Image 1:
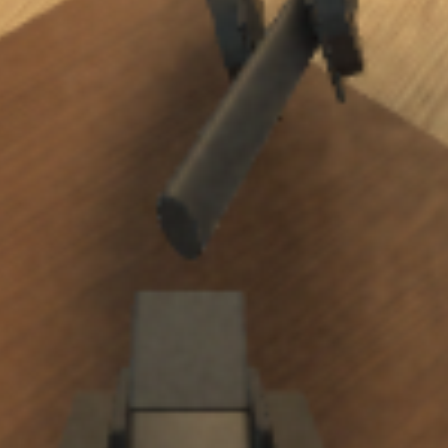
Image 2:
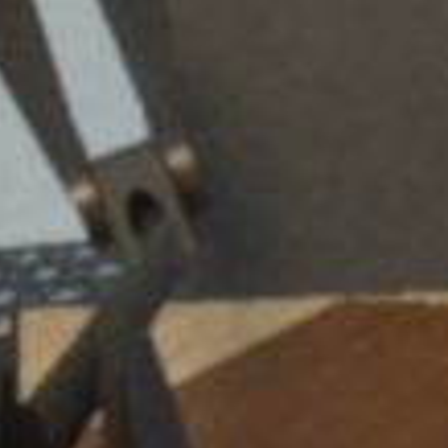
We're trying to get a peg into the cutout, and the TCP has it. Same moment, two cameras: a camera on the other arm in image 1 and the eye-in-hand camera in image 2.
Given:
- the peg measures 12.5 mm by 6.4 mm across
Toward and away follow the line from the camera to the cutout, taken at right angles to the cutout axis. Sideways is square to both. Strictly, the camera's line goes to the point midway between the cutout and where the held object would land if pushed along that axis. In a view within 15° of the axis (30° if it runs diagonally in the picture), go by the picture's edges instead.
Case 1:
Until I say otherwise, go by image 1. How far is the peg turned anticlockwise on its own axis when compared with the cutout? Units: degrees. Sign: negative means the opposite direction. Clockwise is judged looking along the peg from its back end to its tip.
-20
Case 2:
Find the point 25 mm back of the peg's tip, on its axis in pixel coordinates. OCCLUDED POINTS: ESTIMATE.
(237, 131)
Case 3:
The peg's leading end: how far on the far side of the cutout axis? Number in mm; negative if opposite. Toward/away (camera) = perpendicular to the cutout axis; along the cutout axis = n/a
+1
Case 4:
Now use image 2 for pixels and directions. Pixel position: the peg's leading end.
(168, 255)
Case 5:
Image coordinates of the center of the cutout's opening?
(147, 220)
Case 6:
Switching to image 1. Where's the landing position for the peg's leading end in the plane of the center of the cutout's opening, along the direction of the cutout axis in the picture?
(178, 346)
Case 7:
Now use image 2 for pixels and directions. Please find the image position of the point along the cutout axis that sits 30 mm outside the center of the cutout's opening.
(164, 264)
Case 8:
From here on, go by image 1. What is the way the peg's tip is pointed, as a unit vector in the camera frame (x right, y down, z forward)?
[-0.38, 0.61, -0.70]
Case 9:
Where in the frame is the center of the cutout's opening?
(188, 341)
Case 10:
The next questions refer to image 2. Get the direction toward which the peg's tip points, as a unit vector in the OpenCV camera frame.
[0.36, -0.27, 0.89]
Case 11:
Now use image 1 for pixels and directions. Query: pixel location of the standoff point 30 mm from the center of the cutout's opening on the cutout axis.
(186, 190)
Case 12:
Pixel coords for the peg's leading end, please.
(178, 229)
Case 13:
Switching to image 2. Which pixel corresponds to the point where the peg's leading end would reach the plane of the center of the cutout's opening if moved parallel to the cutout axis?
(155, 222)
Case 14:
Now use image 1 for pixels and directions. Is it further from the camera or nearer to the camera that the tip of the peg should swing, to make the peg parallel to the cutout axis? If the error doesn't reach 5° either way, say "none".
none
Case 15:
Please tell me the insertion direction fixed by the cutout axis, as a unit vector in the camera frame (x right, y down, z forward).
[0.00, 0.65, -0.76]
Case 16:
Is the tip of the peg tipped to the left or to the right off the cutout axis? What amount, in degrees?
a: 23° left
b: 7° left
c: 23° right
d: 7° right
a
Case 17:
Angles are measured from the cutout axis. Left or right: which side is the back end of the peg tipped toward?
Right
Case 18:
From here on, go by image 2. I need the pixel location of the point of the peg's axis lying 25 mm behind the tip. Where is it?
(125, 317)
